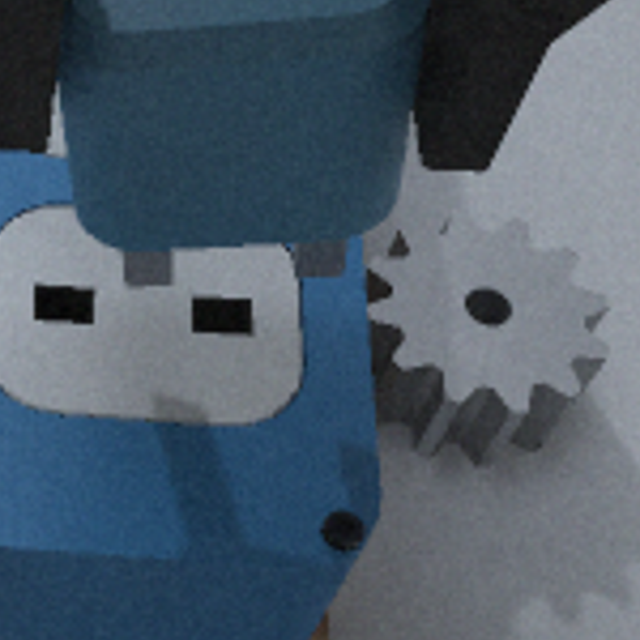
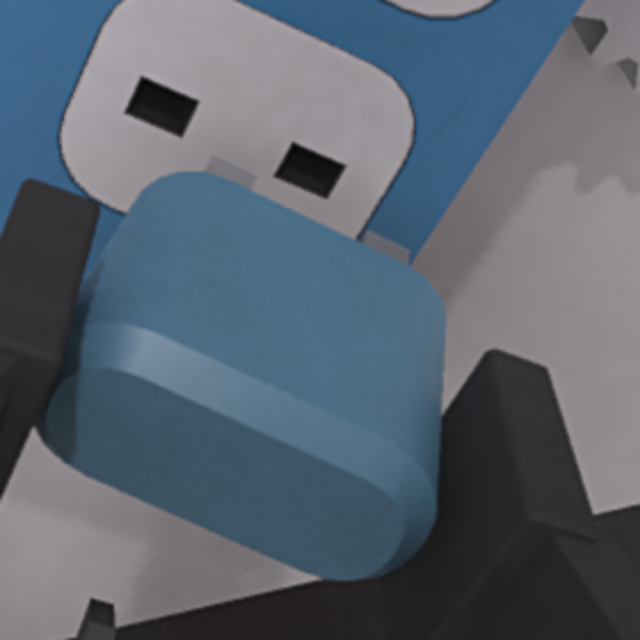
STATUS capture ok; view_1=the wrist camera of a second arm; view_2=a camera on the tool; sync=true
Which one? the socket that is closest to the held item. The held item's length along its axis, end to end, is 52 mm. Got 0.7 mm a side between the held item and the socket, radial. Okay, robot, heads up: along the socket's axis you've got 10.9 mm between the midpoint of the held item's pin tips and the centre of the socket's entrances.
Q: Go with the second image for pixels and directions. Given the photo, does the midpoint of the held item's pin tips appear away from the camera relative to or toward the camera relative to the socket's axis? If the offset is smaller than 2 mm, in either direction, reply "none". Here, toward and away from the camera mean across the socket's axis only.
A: Away

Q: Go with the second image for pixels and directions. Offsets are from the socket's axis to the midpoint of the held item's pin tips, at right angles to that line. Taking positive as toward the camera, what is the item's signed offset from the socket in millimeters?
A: -4.8 mm

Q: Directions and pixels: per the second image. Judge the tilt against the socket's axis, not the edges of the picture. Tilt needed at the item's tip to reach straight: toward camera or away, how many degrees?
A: Toward, 4°

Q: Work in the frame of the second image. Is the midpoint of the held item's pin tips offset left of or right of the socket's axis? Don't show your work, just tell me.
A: Right

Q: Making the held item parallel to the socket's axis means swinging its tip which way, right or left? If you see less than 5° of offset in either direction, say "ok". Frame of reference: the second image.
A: Left

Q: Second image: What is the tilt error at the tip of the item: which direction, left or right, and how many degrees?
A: Right, 9°

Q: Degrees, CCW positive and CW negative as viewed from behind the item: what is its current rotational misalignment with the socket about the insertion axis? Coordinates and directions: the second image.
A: 2°

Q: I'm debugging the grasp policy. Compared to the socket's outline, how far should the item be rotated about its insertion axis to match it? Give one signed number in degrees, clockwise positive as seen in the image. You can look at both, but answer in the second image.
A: 2°
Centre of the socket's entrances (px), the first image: (143, 309)
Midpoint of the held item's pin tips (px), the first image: (232, 271)
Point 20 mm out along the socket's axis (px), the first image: (163, 220)
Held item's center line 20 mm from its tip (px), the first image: (233, 175)
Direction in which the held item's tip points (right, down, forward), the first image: [0.15, 0.50, 0.85]
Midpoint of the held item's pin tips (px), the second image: (306, 213)
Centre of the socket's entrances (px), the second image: (237, 139)
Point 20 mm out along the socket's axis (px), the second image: (231, 217)
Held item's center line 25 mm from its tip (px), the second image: (274, 316)
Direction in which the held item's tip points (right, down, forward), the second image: [0.12, -0.47, 0.87]
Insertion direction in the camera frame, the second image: [-0.03, -0.53, 0.85]
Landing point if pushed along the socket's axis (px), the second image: (305, 172)
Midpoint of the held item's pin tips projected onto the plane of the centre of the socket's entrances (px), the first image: (218, 318)

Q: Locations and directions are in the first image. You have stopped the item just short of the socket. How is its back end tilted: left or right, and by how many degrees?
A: Left, 9°

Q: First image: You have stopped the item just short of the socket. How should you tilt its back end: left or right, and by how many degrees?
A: Right, 9°
